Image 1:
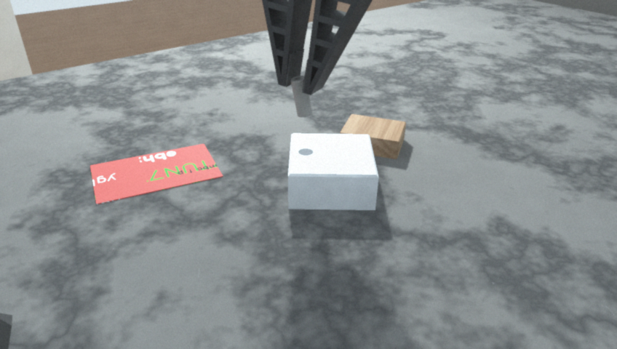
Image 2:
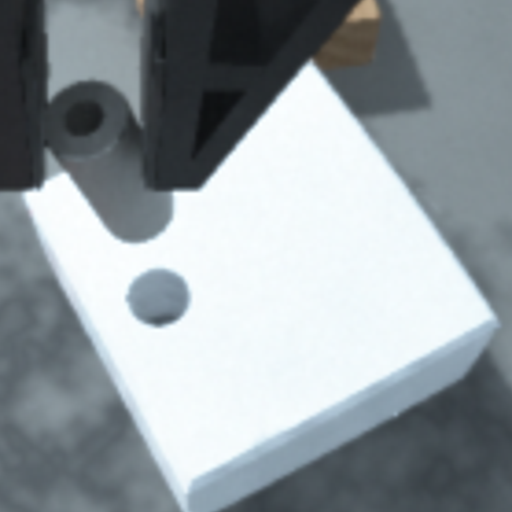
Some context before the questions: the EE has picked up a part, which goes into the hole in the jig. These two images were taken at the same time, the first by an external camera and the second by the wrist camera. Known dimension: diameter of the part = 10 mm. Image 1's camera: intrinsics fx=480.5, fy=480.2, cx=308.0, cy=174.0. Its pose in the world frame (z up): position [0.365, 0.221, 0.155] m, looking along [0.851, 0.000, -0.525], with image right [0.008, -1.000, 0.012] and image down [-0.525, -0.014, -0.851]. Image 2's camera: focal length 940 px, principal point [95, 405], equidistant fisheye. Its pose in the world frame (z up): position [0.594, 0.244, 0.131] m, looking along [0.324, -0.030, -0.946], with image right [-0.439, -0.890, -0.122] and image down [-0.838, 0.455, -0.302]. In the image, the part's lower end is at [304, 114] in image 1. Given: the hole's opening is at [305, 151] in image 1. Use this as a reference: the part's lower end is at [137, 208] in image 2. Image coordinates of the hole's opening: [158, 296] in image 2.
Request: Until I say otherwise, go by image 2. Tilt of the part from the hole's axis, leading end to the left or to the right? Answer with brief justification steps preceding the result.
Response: Leading end at [137, 208]
20 mm back along its center line: [95, 137]
If it were straight, that would be at [122, 121]
The difference has a component of 29.4 px to the left
At about 9.03 px/mm, that's 29.4 / 9.03 = 3.3 mm
Its top leans asin(3.3 / 20) = 9° that way, so its leading end points to the right
Answer: right
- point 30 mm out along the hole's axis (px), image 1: [306, 111]
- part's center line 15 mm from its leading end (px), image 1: [300, 92]
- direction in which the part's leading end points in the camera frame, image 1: [0.17, 0.83, 0.53]
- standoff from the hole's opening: 27.8 mm
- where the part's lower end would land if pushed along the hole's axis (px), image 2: [152, 296]
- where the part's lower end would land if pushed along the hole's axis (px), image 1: [304, 151]
